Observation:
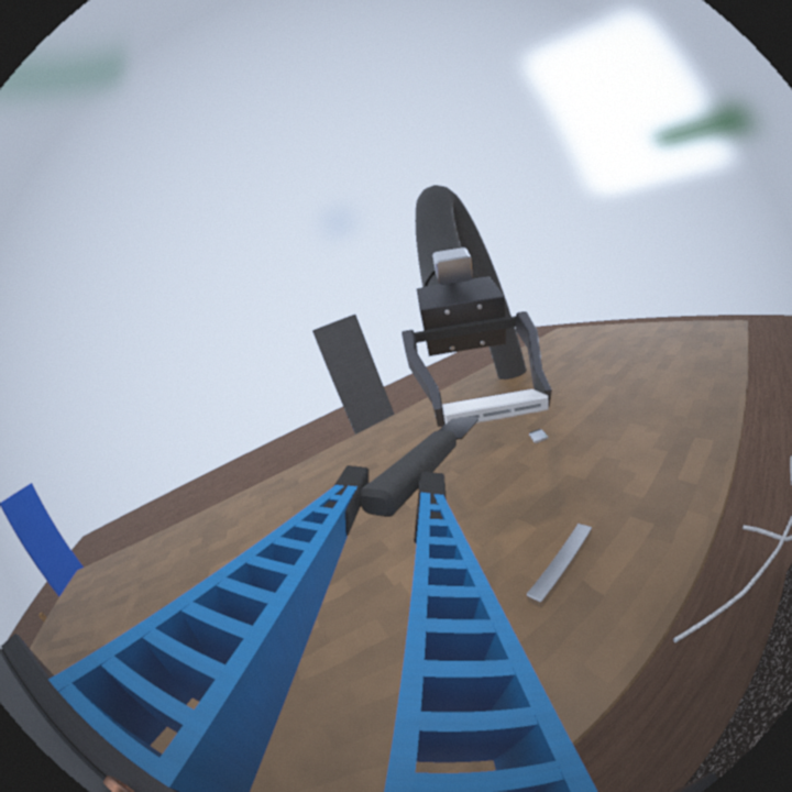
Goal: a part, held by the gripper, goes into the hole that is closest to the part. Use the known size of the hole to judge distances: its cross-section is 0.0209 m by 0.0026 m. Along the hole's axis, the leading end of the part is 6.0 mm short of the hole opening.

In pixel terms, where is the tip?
(467, 417)

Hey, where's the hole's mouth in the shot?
(465, 418)

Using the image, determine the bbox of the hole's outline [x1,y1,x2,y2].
[450, 414, 480, 422]

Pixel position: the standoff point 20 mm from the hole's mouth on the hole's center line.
(468, 425)

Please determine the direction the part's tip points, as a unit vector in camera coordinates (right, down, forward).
[0.45, -0.18, 0.87]

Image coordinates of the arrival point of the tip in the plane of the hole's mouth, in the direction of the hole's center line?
(466, 415)

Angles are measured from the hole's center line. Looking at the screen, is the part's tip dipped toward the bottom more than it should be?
No

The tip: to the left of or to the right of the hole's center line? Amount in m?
right, 0.0004 m

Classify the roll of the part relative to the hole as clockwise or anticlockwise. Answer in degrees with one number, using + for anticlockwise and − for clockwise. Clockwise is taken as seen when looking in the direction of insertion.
-2

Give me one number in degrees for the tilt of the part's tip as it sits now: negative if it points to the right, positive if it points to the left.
-20°

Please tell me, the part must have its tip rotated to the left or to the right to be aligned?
To the left.

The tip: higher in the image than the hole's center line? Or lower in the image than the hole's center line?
higher

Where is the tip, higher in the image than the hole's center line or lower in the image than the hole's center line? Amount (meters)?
higher, 0.0023 m

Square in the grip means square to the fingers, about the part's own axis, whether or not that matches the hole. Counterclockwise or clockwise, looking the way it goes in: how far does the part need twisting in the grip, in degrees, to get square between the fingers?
clockwise, 12 degrees

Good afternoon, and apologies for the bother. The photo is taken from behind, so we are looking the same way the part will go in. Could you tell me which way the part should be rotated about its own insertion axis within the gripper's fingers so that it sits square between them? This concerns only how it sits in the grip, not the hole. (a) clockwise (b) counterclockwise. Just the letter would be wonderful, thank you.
a
